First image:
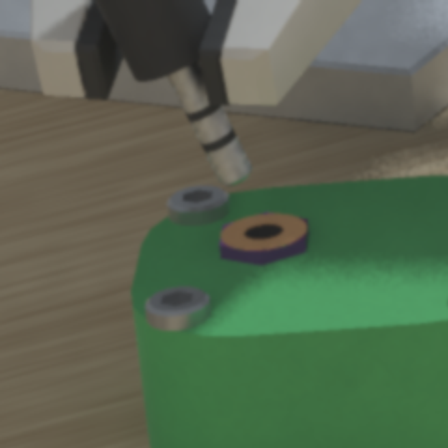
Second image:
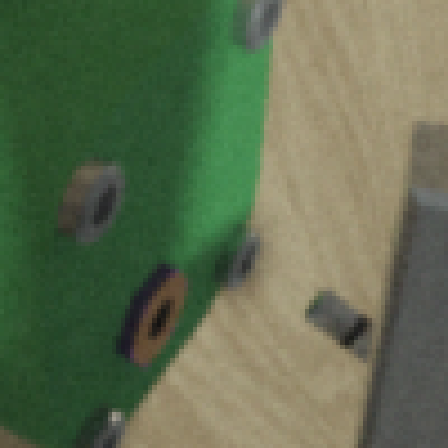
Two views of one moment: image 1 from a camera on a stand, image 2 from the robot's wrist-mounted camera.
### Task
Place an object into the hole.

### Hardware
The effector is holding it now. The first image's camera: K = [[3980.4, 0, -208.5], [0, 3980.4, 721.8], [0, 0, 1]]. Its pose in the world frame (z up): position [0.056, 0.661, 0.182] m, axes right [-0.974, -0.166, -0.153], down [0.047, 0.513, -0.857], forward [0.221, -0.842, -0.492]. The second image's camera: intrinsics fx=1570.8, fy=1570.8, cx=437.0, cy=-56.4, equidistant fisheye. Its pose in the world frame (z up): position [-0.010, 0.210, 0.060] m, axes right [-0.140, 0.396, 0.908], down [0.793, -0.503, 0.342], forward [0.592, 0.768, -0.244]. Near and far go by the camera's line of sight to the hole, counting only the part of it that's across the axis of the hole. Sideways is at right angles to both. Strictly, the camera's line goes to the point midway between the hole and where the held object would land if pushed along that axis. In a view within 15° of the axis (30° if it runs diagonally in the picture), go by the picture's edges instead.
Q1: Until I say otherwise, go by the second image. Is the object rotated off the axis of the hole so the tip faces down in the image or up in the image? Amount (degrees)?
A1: up, 13°

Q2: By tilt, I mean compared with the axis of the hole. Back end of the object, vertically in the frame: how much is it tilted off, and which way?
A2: 13°, down

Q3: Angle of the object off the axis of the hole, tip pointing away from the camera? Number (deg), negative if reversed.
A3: -15

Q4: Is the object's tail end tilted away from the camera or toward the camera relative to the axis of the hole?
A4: away

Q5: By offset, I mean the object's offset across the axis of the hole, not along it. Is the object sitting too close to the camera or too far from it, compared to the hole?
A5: Too far

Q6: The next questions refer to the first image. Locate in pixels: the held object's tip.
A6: (238, 179)

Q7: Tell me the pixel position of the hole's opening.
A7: (263, 232)

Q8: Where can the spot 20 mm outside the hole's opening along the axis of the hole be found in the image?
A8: (244, 47)

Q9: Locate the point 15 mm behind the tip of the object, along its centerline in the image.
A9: (173, 47)

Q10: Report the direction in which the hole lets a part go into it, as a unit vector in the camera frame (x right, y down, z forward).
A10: [0.15, 0.86, 0.49]

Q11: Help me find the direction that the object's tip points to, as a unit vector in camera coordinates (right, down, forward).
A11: [0.46, 0.81, 0.37]

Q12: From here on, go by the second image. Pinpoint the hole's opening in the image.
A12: (160, 319)

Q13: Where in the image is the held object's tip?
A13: (312, 300)

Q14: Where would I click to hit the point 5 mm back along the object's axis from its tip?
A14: (357, 334)

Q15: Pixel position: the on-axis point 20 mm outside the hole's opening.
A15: (368, 415)

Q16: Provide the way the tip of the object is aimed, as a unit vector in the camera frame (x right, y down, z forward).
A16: [-0.80, -0.60, 0.05]

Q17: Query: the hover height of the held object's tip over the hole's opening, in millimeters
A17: 10 mm

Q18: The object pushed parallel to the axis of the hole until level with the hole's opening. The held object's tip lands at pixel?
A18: (214, 255)

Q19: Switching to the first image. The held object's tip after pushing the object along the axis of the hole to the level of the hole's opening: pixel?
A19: (248, 272)

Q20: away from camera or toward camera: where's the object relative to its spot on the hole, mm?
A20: toward camera, 9 mm

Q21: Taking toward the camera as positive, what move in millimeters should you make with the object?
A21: -9 mm
